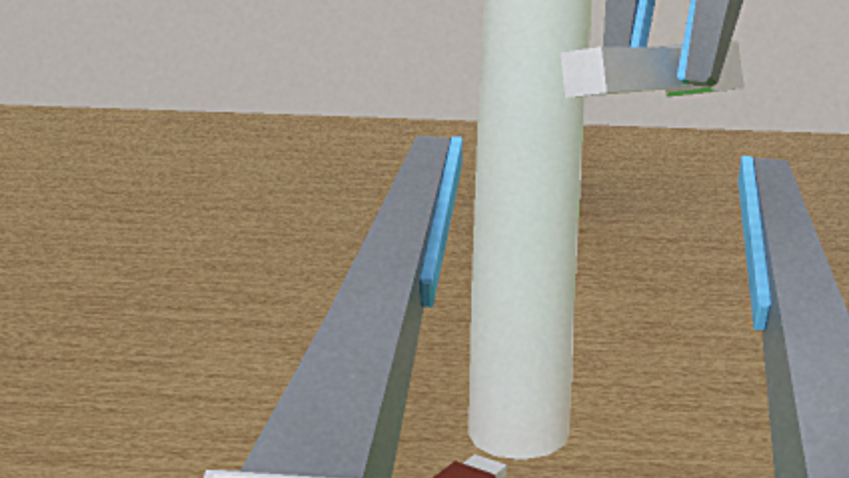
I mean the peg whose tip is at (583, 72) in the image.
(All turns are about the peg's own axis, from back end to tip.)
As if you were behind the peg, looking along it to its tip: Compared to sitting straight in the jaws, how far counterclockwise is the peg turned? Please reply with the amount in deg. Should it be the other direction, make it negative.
-13
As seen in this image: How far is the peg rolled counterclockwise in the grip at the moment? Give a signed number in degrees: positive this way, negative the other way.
13
